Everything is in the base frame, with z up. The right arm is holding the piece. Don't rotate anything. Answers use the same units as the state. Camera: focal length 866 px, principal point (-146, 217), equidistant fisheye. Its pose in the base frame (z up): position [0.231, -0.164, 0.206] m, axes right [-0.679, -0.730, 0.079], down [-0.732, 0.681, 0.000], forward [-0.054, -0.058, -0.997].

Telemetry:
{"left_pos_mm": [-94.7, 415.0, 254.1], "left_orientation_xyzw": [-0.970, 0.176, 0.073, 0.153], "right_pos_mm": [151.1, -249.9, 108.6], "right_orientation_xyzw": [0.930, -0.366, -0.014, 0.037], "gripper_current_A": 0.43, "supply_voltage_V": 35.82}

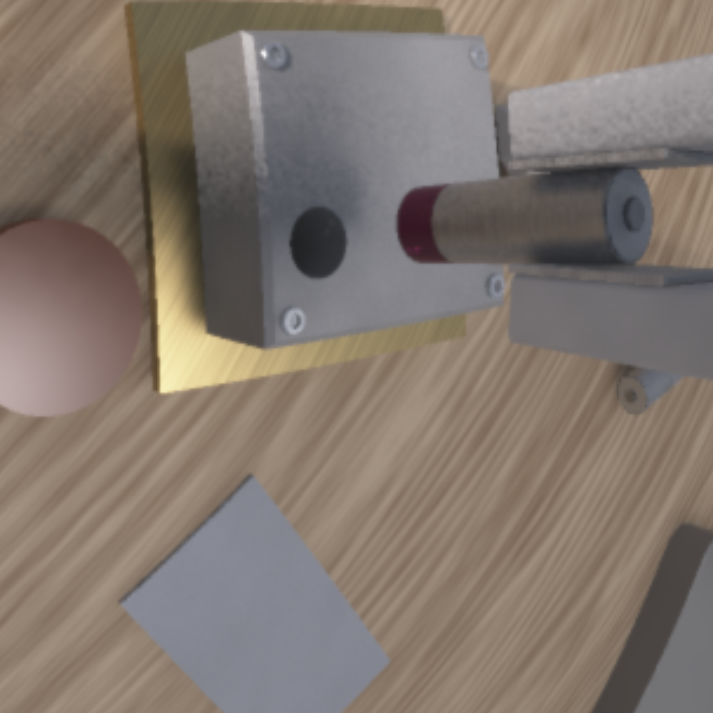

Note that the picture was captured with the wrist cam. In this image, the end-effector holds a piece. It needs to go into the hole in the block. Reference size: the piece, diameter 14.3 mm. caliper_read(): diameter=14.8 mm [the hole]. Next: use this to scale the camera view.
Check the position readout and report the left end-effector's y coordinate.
415.0 mm
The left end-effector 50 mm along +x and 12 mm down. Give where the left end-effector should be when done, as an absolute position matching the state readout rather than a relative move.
[-44.7, 415.0, 242.1]
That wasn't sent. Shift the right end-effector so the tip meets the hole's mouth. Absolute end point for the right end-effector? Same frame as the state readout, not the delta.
[154.9, -240.3, 86.6]
